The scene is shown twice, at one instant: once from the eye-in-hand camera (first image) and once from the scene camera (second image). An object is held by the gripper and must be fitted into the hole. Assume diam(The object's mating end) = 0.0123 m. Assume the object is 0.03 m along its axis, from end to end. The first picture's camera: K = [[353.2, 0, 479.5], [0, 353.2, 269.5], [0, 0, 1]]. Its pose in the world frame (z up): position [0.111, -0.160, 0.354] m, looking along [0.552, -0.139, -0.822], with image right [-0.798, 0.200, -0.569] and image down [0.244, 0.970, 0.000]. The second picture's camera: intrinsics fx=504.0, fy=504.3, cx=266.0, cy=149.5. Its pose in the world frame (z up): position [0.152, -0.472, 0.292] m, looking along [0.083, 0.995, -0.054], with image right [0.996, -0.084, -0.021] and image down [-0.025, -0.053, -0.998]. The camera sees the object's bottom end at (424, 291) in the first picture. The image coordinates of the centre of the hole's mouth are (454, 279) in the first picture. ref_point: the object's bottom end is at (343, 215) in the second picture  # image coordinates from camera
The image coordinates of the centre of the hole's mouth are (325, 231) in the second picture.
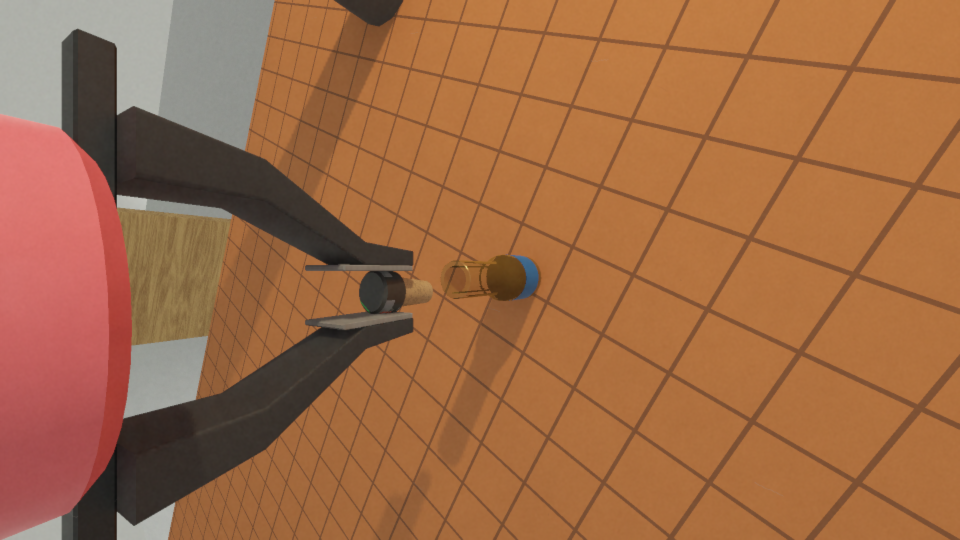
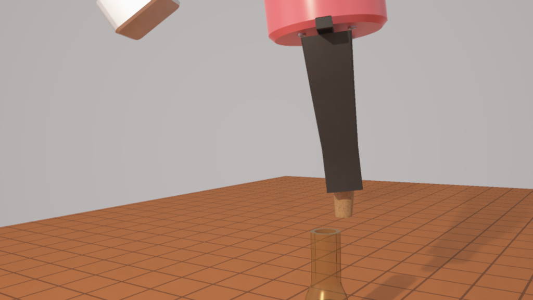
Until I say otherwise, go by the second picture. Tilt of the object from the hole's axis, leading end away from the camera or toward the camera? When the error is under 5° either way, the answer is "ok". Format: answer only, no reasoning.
ok
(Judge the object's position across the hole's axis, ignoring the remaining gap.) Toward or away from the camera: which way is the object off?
Away from the camera
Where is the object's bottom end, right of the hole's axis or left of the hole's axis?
Right
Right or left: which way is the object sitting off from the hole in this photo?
right
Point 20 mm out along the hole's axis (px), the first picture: (424, 280)
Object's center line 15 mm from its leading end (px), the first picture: (399, 291)
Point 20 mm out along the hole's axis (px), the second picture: (324, 197)
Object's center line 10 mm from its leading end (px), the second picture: (343, 199)
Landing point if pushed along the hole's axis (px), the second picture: (343, 229)
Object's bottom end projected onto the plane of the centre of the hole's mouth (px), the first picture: (437, 291)
